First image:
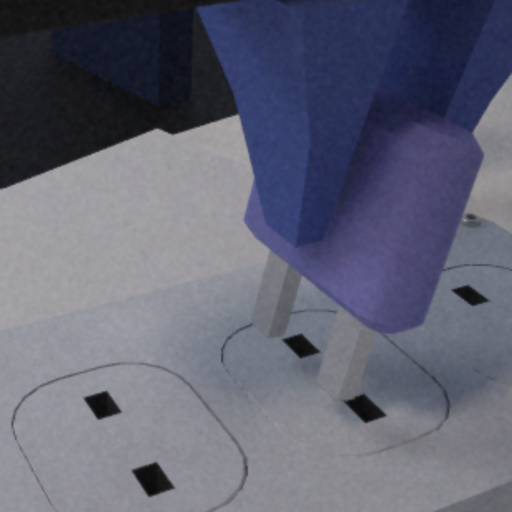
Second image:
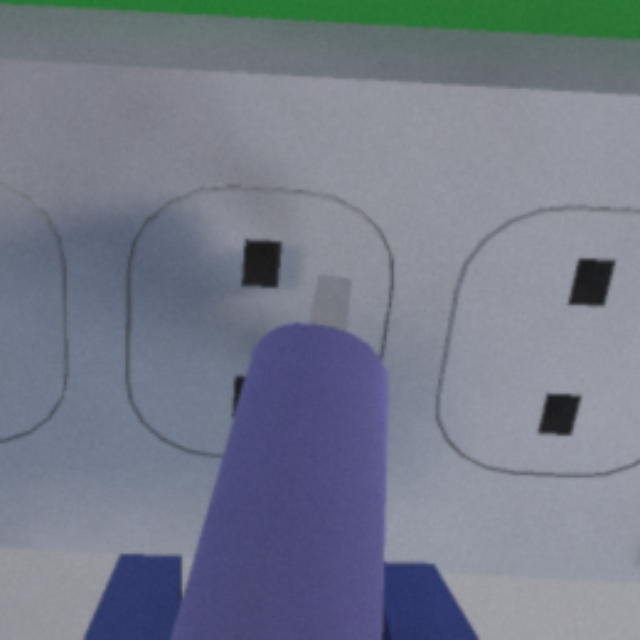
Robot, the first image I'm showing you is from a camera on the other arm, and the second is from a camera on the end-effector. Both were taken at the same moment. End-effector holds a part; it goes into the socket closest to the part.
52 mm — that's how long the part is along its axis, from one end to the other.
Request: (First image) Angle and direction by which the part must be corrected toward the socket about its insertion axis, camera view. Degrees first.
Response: 2° clockwise
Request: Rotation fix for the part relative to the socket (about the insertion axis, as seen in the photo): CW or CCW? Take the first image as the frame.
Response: CW
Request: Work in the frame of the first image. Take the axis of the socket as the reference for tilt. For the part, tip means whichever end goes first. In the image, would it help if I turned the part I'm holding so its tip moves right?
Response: Yes
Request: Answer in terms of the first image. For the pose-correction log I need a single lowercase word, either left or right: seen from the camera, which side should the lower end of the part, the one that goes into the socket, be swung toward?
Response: right
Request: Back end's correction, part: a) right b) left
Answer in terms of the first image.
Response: b
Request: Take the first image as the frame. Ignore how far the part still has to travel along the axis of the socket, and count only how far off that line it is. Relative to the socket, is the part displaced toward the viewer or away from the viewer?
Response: Toward the viewer
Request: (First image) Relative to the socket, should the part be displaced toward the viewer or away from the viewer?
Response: Away from the viewer
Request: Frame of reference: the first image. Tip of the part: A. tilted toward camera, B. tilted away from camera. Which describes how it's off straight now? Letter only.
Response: A
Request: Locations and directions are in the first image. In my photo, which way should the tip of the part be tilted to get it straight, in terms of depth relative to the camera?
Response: Away from the camera
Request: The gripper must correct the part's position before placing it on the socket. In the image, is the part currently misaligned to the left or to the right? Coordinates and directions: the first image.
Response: To the left
